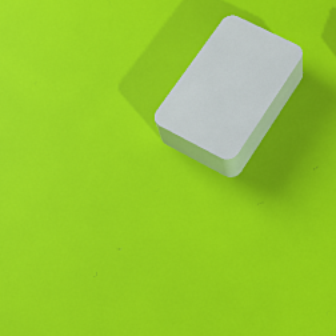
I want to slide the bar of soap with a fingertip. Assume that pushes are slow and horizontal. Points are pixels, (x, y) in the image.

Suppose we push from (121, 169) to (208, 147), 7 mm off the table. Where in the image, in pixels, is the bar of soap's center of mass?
(231, 94)

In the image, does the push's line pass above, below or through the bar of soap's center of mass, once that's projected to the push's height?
Below it

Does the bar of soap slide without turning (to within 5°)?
No
